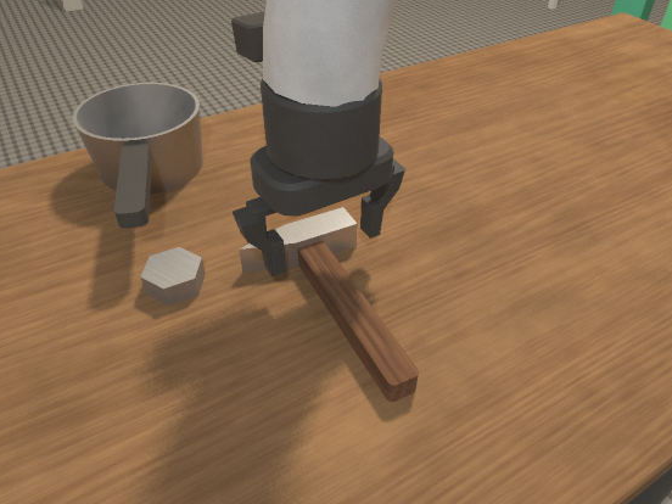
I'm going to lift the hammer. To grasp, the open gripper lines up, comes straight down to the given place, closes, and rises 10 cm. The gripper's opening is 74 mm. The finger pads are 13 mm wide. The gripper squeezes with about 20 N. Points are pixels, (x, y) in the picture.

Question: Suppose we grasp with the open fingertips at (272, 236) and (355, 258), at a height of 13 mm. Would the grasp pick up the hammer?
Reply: Yes.
